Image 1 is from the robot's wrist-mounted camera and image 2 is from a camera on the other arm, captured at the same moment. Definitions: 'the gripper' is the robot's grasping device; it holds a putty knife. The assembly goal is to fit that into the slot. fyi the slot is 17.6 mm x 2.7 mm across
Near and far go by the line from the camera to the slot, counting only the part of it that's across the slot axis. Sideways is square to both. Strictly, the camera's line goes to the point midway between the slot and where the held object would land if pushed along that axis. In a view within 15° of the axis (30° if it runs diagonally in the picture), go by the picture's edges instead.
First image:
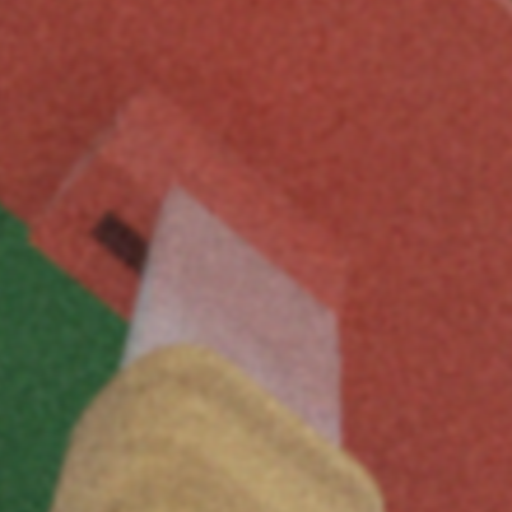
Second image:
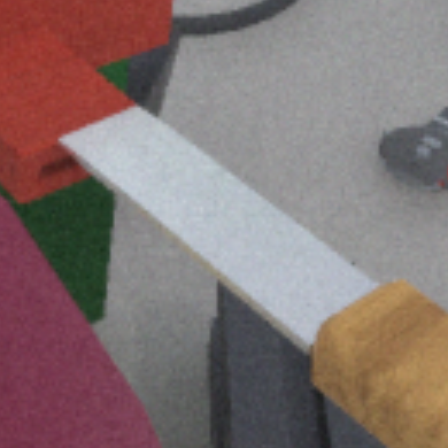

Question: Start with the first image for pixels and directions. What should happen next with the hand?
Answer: Swing the putty knife's rear end 2.2° to the left, pivoting on its tip. Move the putty knife 6 mm to the left and 3 mm toward the bottom of the picture. Then guide it straight in.
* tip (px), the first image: x=251, y=254
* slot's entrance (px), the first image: x=184, y=292
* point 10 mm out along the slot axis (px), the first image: x=172, y=322
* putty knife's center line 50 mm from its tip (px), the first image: x=232, y=447
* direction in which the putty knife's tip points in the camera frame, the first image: [-0.13, -0.31, 0.94]
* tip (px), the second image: x=98, y=123
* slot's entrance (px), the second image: x=84, y=156
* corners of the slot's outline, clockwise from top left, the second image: x=39, y=167, x=128, y=132, x=126, y=146, x=38, y=181
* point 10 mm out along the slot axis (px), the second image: x=120, y=189
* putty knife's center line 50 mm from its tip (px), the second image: x=322, y=301
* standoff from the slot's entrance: 1 mm
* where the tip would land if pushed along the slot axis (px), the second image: x=96, y=122
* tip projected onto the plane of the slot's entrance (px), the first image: x=252, y=252
